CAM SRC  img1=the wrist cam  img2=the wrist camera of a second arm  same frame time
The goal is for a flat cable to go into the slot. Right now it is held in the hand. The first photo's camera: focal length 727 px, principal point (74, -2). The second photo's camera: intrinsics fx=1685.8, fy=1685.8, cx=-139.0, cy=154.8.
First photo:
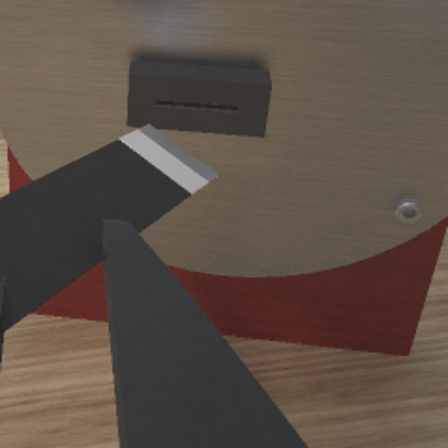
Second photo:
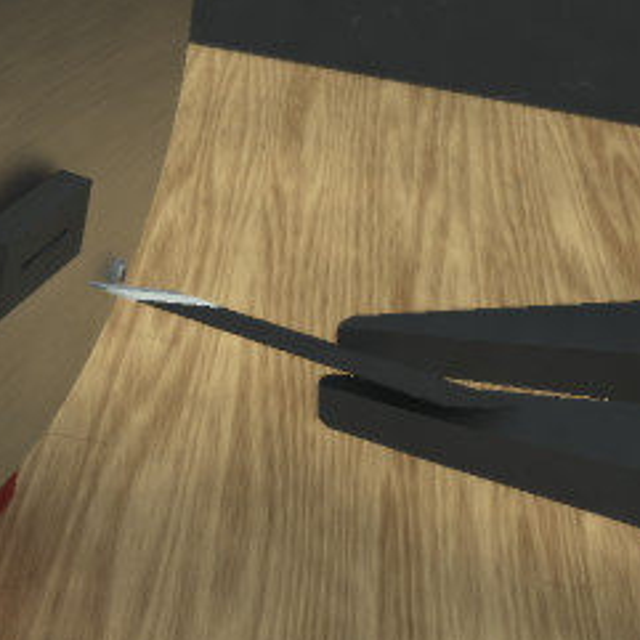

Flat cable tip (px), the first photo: (182, 149)
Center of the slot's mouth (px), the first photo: (197, 106)
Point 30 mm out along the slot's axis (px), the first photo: (200, 222)
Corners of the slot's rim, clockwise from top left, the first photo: (156, 101), (238, 107), (238, 111), (156, 105)
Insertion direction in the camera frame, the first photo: [0.13, -0.44, 0.89]
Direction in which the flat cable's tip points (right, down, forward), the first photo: [0.57, -0.10, 0.82]
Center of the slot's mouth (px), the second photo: (46, 248)
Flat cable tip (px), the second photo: (130, 287)
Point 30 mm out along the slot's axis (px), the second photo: (257, 324)
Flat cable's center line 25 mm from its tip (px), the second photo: (265, 332)
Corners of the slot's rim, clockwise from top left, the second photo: (22, 266), (70, 226), (69, 232), (21, 272)
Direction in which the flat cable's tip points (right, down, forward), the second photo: [-0.50, -0.14, 0.85]
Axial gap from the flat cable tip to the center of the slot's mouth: 14 mm
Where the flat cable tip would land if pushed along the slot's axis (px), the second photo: (38, 254)
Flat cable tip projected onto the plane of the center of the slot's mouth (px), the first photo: (182, 103)

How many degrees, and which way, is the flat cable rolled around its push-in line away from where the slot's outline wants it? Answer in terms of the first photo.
19° clockwise.

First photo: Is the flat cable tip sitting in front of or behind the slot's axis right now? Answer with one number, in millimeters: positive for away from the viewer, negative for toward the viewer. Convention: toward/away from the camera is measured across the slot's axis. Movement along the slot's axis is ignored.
-1

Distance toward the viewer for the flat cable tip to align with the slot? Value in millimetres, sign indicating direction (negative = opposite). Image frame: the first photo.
-1

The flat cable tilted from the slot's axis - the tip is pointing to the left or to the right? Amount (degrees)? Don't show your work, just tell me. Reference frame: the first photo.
26° right

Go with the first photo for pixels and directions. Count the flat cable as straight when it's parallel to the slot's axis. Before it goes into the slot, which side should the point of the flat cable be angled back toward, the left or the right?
It should be angled back toward the left.

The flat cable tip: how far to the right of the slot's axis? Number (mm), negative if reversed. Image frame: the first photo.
-3

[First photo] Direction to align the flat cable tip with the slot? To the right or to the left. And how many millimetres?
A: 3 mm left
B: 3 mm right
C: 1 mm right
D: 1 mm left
B

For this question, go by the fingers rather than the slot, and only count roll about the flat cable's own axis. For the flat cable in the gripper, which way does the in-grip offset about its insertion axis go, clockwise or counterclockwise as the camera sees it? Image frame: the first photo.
clockwise

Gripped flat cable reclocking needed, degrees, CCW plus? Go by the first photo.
+25°

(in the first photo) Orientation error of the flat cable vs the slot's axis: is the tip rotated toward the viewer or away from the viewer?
Away

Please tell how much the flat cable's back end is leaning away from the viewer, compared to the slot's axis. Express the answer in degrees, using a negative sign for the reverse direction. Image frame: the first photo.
-20
